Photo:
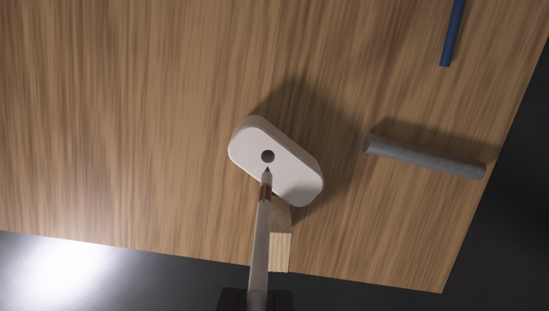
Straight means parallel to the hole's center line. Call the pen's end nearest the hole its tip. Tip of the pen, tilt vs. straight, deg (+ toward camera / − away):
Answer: 2.5°
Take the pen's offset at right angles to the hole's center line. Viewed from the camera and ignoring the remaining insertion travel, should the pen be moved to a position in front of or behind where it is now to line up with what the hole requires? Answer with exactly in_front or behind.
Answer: in_front
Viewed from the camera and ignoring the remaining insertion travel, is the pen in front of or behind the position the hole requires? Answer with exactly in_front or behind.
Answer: behind
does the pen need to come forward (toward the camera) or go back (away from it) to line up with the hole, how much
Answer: forward, 2 mm
